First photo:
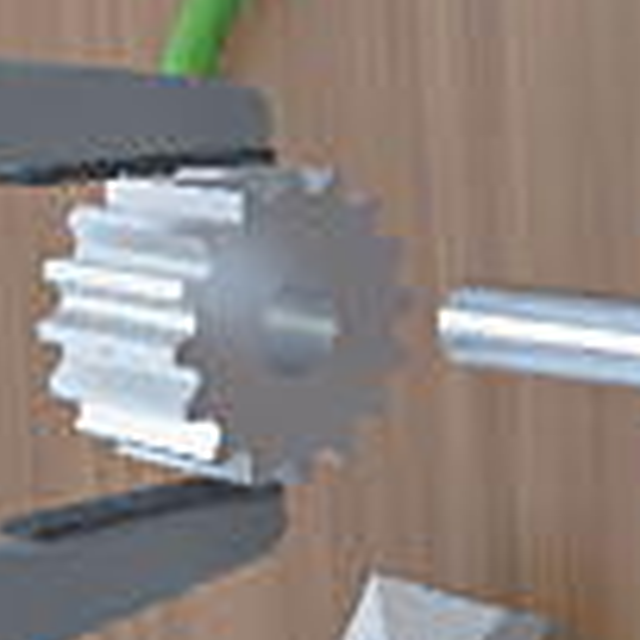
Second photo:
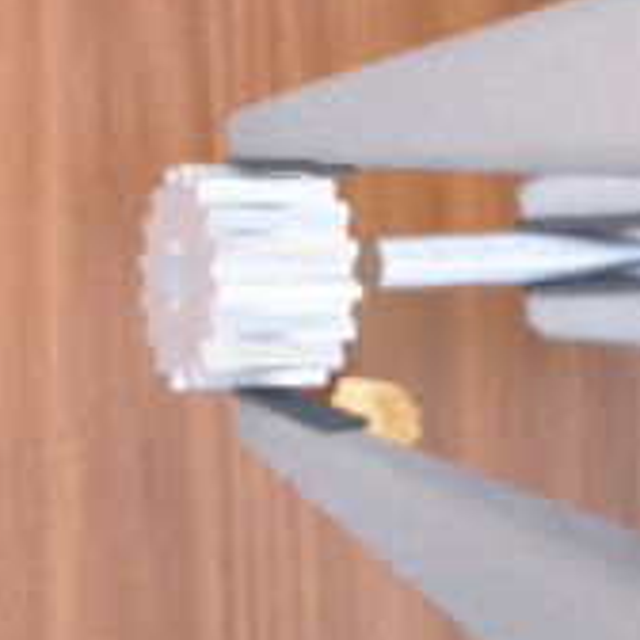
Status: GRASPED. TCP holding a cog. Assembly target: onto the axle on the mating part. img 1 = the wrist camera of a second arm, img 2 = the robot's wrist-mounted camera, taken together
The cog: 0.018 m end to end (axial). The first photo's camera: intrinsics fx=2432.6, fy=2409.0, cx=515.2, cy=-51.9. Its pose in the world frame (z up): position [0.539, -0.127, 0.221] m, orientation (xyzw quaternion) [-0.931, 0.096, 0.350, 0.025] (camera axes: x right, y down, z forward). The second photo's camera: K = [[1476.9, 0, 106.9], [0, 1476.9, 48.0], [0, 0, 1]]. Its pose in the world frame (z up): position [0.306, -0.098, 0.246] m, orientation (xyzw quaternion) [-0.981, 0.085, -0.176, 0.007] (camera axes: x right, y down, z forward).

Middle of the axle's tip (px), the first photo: x=470, y=322
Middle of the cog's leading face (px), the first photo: x=299, y=327
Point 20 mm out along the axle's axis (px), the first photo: x=306, y=303
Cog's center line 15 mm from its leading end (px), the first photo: x=184, y=306
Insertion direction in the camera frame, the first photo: [0.73, -0.02, -0.68]
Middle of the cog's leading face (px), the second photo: x=309, y=275
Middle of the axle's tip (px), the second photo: x=370, y=262
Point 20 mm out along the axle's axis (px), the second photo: x=230, y=268
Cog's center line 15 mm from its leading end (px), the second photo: x=196, y=275
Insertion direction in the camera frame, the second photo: [0.95, 0.01, 0.31]
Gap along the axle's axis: 12.6 mm
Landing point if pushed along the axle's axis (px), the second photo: x=398, y=271
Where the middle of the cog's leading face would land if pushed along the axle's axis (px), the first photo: x=405, y=340
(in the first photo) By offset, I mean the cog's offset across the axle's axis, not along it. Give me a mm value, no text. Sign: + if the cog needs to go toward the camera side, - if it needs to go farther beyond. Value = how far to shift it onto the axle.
-7.2
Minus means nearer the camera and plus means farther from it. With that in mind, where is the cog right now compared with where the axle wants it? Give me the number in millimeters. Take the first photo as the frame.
-7.2 mm
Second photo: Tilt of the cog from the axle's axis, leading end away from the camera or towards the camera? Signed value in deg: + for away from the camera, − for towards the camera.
0.0
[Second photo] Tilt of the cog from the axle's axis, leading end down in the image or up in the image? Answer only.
Down
